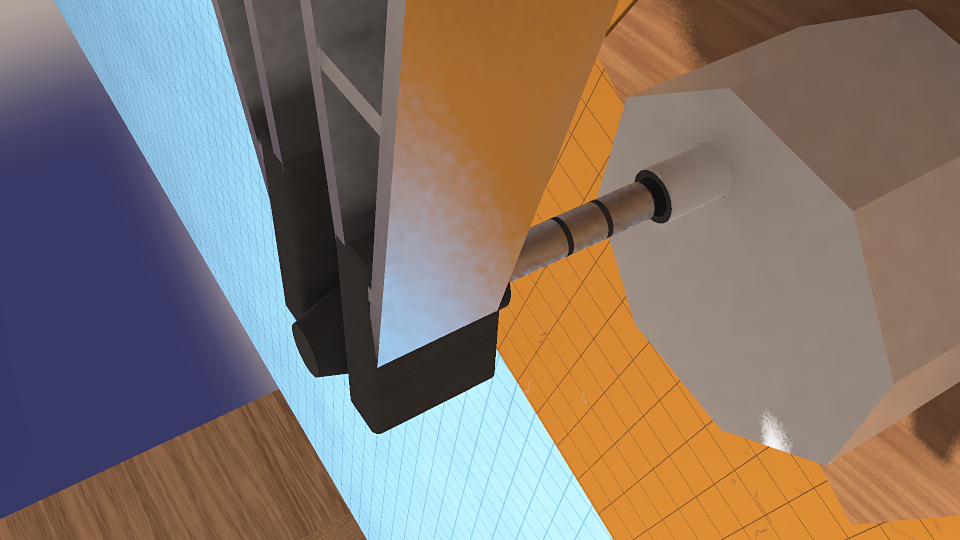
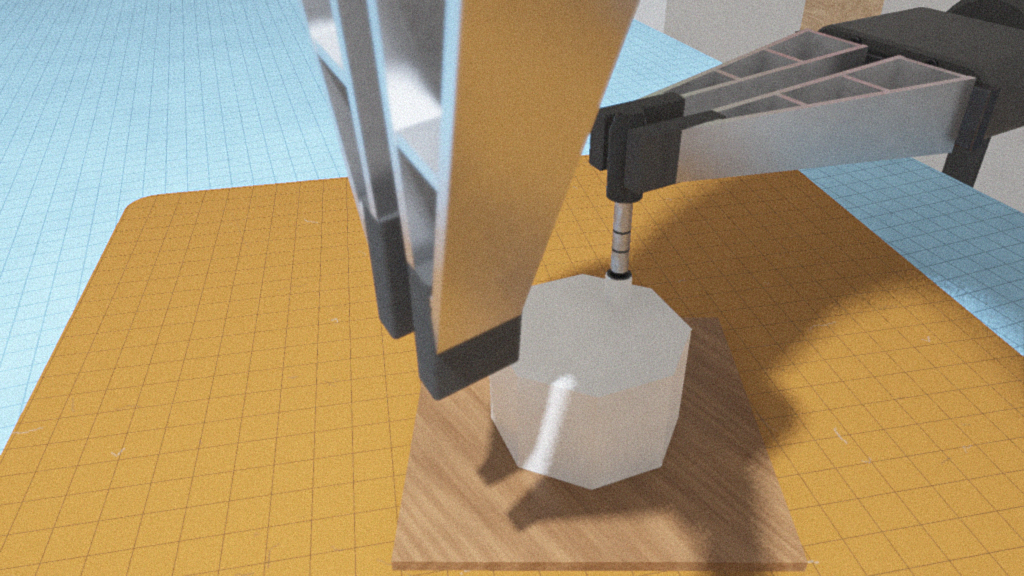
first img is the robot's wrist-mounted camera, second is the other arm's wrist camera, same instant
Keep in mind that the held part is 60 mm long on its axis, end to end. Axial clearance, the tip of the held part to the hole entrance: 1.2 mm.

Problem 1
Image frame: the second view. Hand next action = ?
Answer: It's lined up and straight, so slide it straight in.
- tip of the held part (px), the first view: (646, 198)
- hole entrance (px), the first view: (652, 196)
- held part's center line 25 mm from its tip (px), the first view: (515, 256)
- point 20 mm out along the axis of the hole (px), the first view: (550, 243)
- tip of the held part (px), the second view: (619, 270)
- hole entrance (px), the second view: (619, 273)
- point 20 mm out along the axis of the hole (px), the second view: (622, 225)
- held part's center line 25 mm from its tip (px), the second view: (623, 208)
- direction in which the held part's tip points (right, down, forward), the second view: [0.02, 0.84, 0.55]
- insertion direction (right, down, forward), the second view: [0.01, 0.83, 0.55]
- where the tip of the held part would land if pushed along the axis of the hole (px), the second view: (618, 273)
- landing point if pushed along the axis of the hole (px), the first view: (652, 195)
